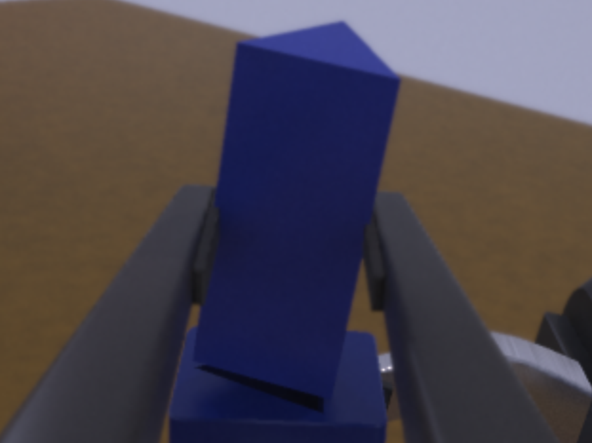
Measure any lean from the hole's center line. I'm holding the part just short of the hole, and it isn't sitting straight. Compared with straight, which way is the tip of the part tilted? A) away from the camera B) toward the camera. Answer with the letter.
A
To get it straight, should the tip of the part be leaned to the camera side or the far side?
Lean it 8° to the camera side.
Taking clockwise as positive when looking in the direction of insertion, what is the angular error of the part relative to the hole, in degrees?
-18°
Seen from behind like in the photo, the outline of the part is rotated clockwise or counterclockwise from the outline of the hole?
counterclockwise
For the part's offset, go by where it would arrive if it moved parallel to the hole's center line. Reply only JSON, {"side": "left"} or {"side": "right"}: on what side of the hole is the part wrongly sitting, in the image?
{"side": "left"}
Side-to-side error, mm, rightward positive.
-1.5 mm
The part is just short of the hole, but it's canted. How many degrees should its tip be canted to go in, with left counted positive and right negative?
-7°
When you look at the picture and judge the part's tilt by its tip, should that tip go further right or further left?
The tip should go further right.
